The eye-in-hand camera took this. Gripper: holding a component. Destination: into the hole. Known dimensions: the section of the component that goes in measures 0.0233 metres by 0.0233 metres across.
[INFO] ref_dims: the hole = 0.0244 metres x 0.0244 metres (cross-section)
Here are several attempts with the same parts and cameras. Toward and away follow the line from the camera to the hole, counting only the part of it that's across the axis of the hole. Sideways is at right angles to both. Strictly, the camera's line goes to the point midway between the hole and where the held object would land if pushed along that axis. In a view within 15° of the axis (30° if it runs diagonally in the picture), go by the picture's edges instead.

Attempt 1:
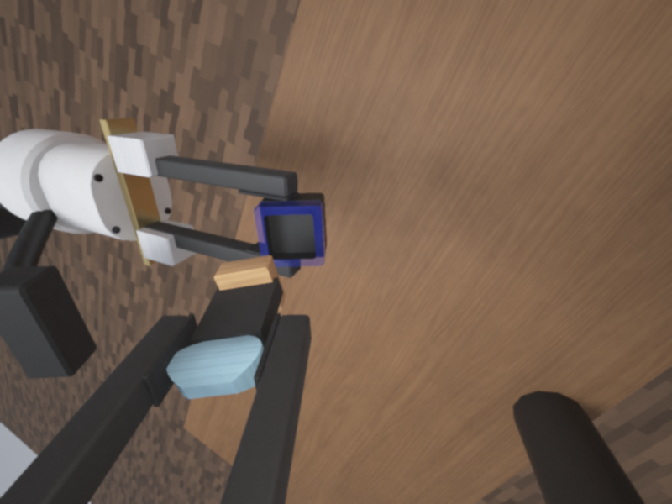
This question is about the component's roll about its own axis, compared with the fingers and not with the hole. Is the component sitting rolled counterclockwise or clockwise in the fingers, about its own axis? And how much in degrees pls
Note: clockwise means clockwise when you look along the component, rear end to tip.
9° counterclockwise
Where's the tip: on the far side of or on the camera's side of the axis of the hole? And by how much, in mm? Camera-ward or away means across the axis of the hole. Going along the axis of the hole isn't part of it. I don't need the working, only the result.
15.9 mm to the far side
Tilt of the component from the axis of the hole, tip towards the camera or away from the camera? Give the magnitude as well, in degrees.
3° towards
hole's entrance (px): (290, 237)
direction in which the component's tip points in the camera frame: [0.01, -0.51, 0.86]

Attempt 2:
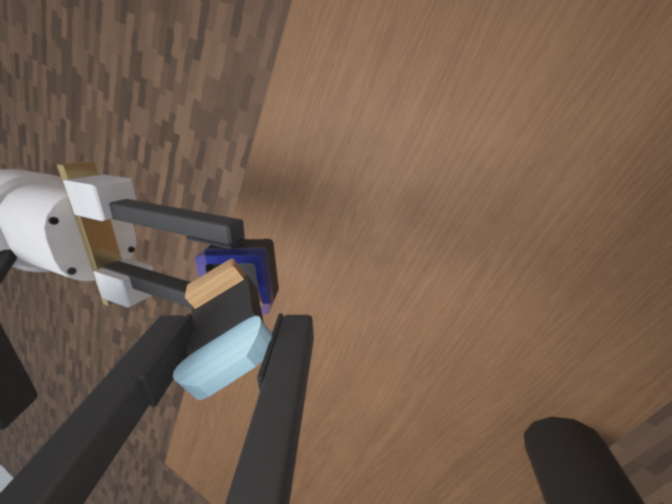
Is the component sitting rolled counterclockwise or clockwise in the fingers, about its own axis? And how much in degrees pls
25° counterclockwise
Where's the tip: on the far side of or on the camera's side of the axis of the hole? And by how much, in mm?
2.8 mm to the camera's side
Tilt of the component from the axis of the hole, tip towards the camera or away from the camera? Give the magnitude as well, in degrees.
14° away
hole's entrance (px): (233, 286)
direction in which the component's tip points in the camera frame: [-0.32, -0.35, 0.88]

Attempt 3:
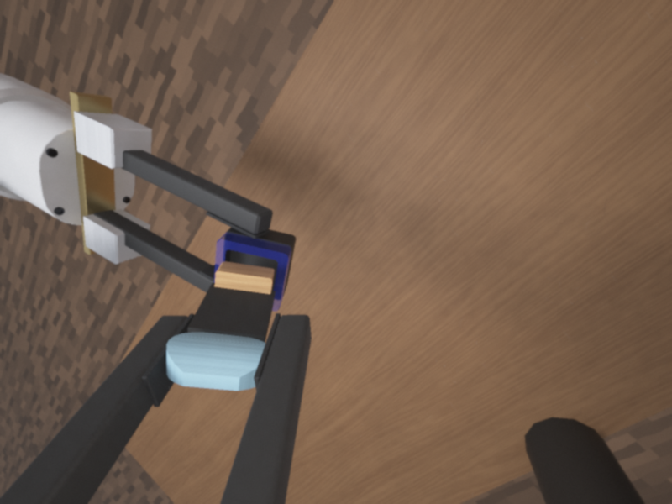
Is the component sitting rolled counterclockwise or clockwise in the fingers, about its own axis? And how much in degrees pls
14° clockwise
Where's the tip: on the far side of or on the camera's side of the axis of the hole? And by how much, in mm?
2.0 mm to the far side
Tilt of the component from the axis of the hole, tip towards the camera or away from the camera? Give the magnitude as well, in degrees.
5° away
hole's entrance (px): (249, 277)
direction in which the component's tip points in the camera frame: [-0.08, -0.40, 0.91]
